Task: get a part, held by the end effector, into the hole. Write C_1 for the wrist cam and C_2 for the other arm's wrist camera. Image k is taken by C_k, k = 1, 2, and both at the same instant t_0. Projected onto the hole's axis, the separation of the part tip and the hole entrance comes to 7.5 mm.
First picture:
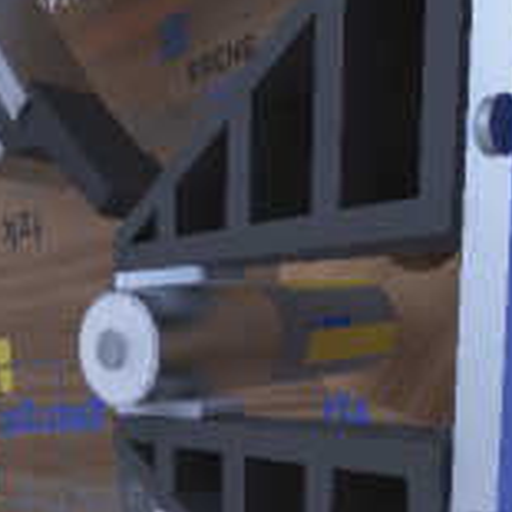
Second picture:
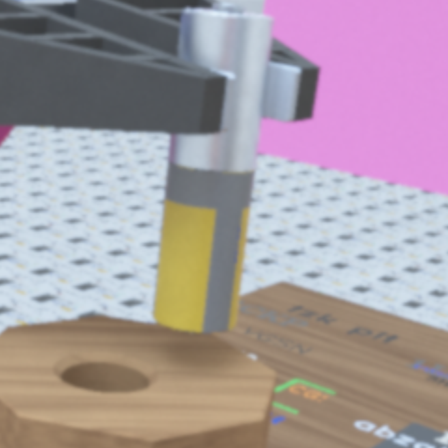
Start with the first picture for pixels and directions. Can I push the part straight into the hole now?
No. Tilt the part's rear end 2 deg away from the camera, pivoting on its tip. Move the part 15.3 mm up in the image and 4.3 mm toward the camera. Then guide it straight in.
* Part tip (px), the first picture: (355, 325)
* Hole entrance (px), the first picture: (418, 222)
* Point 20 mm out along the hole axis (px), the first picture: (333, 217)
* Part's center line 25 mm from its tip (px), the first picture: (248, 336)
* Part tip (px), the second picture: (193, 322)
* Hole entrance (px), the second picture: (105, 371)
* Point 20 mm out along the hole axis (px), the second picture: (116, 255)
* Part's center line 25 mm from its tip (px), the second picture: (210, 174)
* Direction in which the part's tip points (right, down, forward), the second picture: [-0.08, 0.94, 0.33]
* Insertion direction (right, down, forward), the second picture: [-0.08, 0.92, 0.38]
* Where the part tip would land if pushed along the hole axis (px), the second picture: (188, 363)
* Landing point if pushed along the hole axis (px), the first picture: (385, 324)
